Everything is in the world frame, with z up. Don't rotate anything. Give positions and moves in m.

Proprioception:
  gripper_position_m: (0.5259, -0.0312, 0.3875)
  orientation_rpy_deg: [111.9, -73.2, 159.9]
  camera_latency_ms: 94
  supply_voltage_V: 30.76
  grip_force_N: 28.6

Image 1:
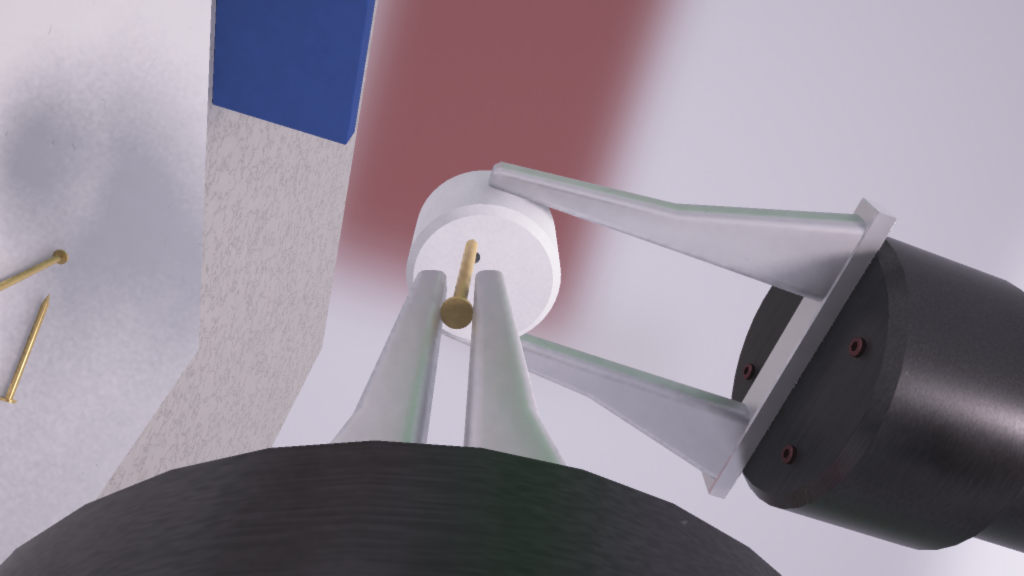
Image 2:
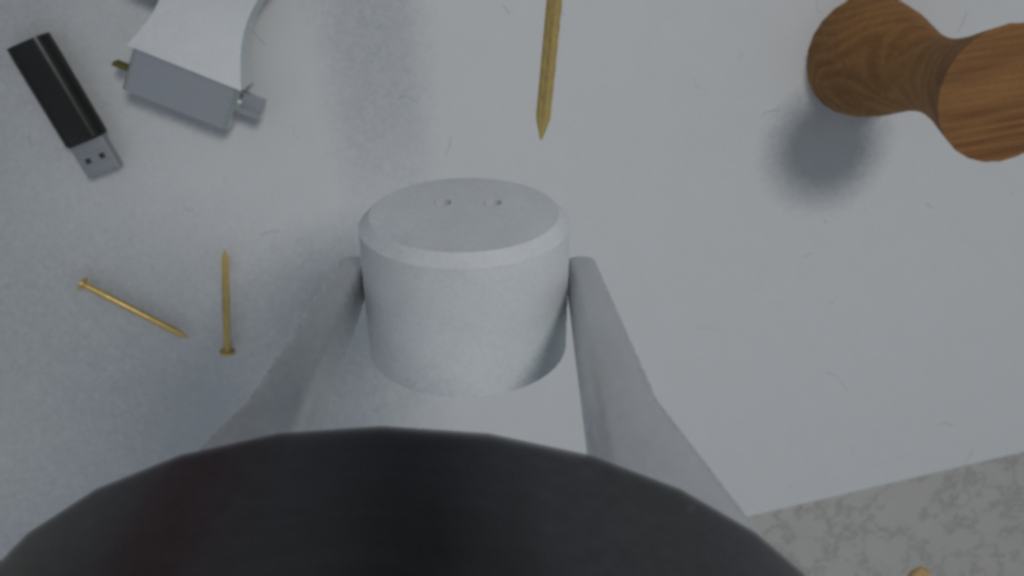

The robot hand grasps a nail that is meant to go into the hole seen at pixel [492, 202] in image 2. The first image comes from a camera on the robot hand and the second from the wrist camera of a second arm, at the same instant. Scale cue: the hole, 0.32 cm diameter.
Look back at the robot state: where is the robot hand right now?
(0.5259, -0.0312, 0.3875)
